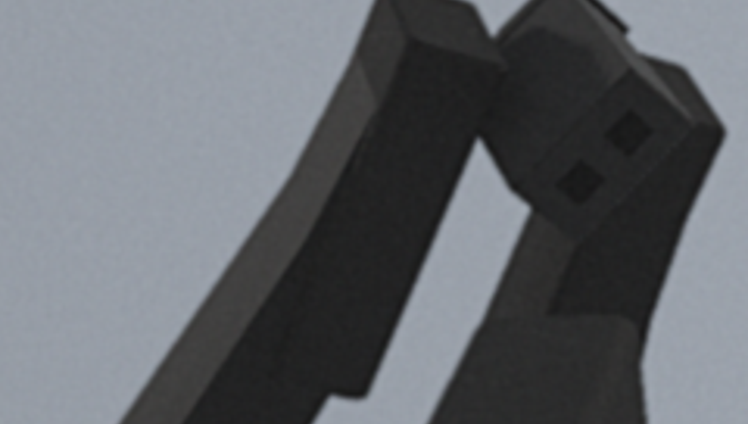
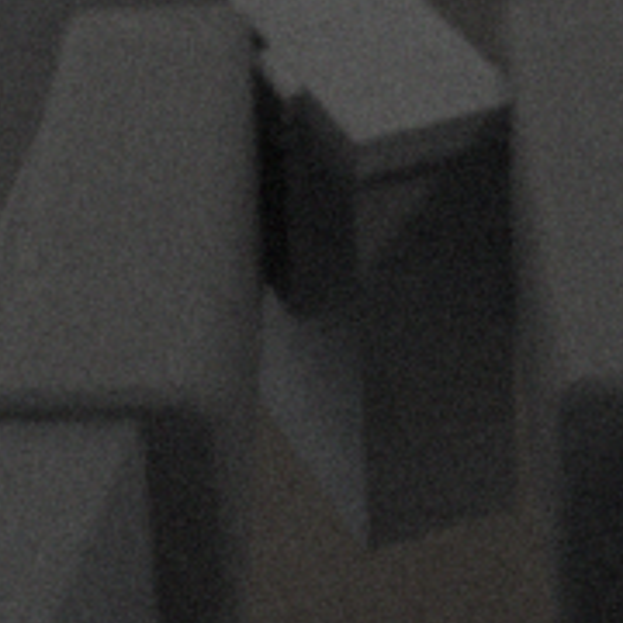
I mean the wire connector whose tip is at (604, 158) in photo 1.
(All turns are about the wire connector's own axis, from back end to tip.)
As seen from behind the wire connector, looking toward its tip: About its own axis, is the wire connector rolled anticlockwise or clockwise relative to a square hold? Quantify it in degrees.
23.6° anticlockwise

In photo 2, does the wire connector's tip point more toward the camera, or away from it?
Away

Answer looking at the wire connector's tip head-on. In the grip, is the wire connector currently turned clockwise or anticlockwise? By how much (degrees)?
23.6° clockwise
